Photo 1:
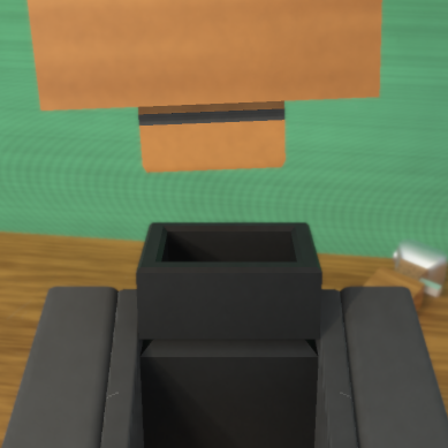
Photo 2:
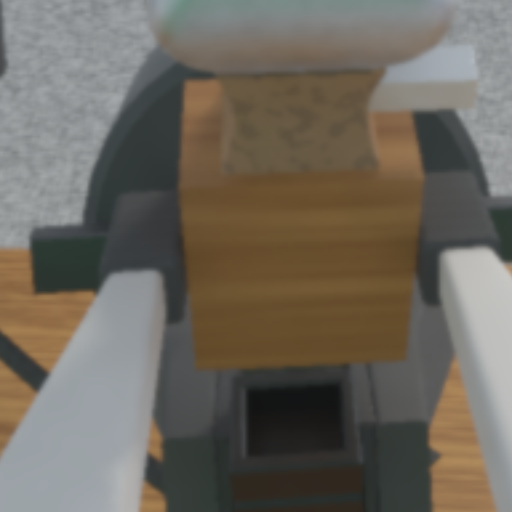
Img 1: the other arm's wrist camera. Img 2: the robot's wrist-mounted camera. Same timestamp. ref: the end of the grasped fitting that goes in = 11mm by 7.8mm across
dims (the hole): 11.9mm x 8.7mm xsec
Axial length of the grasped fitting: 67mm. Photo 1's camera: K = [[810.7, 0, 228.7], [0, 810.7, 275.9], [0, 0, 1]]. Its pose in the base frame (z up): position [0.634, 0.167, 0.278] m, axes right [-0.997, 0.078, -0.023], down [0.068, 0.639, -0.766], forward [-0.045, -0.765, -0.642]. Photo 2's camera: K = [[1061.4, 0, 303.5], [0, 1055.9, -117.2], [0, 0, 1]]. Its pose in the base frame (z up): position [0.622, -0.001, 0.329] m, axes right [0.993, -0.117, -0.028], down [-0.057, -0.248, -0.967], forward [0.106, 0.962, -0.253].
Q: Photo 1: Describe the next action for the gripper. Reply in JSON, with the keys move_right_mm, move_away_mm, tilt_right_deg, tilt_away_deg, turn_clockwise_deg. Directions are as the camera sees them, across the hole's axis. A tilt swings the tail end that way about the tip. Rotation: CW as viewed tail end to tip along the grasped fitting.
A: {"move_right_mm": 1.2, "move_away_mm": 4.7, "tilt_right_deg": 2, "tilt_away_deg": -1, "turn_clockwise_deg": 0}
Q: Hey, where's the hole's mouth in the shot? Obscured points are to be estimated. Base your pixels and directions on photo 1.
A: (229,242)
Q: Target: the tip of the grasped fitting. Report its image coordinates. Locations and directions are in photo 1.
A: (215,159)
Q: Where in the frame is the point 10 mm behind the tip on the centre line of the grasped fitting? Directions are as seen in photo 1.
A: (209,31)
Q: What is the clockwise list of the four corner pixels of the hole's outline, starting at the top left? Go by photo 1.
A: (167,227), (290,227), (297,260), (160,260)
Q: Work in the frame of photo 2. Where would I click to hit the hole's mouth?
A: (293,416)
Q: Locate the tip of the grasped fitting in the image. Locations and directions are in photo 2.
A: (298,336)
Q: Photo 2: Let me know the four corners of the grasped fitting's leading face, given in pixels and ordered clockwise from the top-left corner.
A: (255,311), (338,308), (343,362), (255,366)
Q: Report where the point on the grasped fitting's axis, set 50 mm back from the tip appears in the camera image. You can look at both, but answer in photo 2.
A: (298,28)
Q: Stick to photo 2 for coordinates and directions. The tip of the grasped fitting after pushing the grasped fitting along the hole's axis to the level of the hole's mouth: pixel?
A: (301,380)
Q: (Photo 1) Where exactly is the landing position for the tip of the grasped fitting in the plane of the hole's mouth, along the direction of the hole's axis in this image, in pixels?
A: (215,262)
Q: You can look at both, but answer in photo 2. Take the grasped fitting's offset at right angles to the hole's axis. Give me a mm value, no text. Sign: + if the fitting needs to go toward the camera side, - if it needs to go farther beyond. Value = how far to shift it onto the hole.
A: 4.7
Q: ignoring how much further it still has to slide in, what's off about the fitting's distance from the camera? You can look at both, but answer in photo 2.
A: it's too far
